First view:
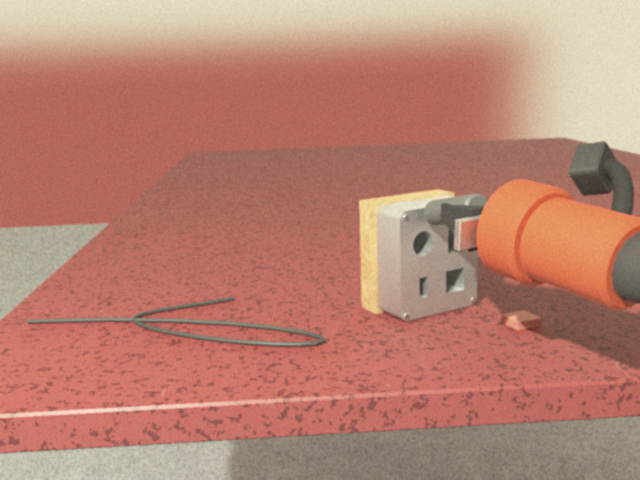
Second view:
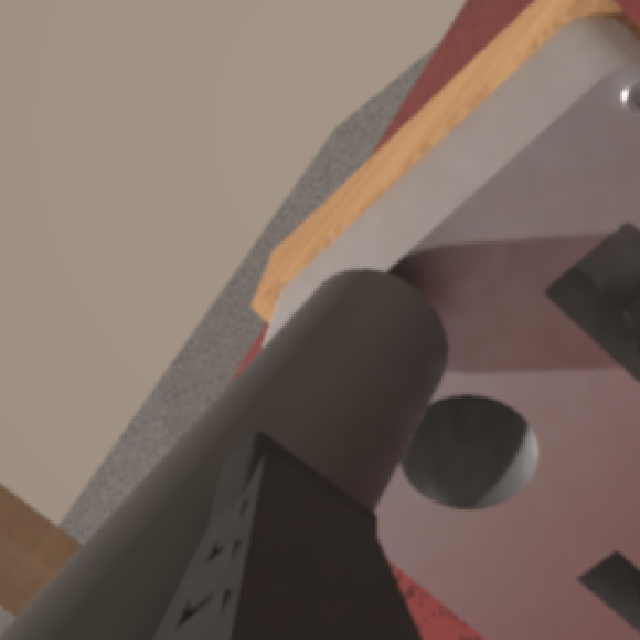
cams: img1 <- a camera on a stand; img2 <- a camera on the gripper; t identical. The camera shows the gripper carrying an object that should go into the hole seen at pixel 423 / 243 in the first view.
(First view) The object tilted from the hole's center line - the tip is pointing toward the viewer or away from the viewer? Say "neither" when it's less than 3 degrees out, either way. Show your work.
Tip at (434,212)
10 mm back along its center line: (439,212)
If it were straight, that would be at (441,214)
The difference has a component of 2.2 px toward the viewer
At about 0.88 px/mm, that's 2.2 / 0.88 = 2.5 mm
Its tail end leans asin(2.5 / 10) = 14° that way, so its tip points away from the viewer
So: away

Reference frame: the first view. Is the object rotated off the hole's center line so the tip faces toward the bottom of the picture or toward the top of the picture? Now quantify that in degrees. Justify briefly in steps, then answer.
Tip at (434,212)
10 mm back along its center line: (439,212)
If it were straight, that would be at (441,214)
The difference has a component of 1.7 px toward the top of the picture
At about 1.15 px/mm, that's 1.7 / 1.15 = 1.5 mm
Its tail end leans asin(1.5 / 10) = 9° that way, so its tip points toward the bottom of the picture
So: 9 degrees down

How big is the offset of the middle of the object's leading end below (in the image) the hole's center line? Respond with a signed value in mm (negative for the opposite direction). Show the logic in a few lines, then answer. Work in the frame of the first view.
Tip at (434,212), hole at (423,243)
Gap along the axis ≈ 5.0 mm
Pushed straight in, it lands at (430,211)
Its miss has a component of 32.6 px toward the top of the picture
Scale that way ≈ 1.12 px/mm
Offset = 32.6 / 1.12 = 29.1 mm
So: -29.1
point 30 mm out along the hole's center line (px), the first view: (445,250)
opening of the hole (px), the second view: (467,453)
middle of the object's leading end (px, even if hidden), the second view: (379,331)
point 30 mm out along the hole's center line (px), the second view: (476,614)
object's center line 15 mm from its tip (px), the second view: (339,389)
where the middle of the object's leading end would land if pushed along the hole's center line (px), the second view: (381,314)

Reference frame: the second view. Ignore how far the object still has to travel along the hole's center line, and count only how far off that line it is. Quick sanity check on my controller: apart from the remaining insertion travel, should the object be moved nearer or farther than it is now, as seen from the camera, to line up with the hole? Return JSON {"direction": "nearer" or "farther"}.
{"direction": "farther"}

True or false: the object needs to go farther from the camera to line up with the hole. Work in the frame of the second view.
True
